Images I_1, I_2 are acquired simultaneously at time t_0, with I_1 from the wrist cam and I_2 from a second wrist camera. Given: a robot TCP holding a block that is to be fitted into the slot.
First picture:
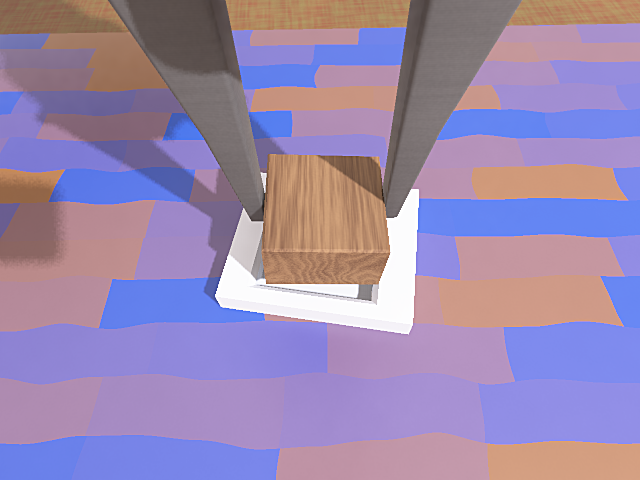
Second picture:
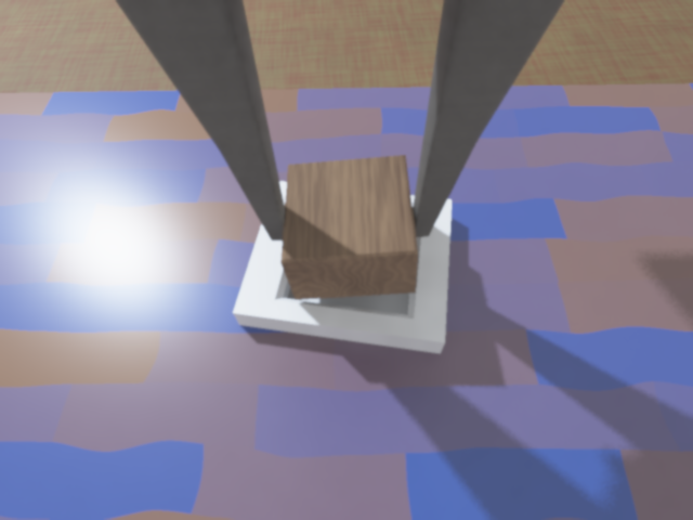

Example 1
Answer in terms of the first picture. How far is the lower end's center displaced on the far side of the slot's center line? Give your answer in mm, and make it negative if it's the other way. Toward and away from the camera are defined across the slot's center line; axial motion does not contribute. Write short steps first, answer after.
The first picture: lower end at [321, 237], slot at [321, 240]
The second picture: lower end at [353, 248], slot at [353, 250]
Let g be the gap along the axis, d the offset away from the first picture's camera, and s the offset to the right in the first picture
s ≈ 0.0 mm
In the first picture it looks 1.0 mm out along the axis: 0.53 g + 0.85 d = 1.0
In the second picture it looks 0.9 mm out along the axis: 0.55 g - 0.83 d - 0.02 s = 0.9
Solving: g = 1.8 mm, d = 0.1 mm
Answer: 0.1
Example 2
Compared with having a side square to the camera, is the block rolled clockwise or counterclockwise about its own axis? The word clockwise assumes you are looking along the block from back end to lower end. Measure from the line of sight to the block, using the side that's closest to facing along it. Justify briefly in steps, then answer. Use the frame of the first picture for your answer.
Across its lower end, its midline runs from [270, 236] to [371, 238]
Square to the camera, that would run from [271, 232] to [371, 242]
So it's rolled about 6° counterclockwise
Answer: counterclockwise
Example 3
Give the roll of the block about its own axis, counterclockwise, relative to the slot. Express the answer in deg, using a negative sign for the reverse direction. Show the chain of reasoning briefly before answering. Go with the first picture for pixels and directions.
Across its lower end, its midline runs from [270, 236] to [371, 238]
Matched to the slot, that would run from [271, 229] to [371, 245]
So it's rolled about 10° counterclockwise
Answer: 10
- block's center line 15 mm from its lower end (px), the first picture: [323, 214]
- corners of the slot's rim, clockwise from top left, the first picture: [278, 190], [381, 202], [371, 298], [253, 282]
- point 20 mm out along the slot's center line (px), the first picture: [320, 208]
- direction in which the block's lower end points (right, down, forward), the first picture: [-0.05, 0.52, 0.85]
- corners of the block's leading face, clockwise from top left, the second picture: [302, 210], [403, 202], [412, 292], [298, 298]
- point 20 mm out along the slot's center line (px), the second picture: [353, 215]
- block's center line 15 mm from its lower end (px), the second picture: [349, 221]
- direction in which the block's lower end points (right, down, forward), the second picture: [0.10, 0.54, 0.83]
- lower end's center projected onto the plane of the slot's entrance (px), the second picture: [353, 251]
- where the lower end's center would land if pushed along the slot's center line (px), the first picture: [321, 240]
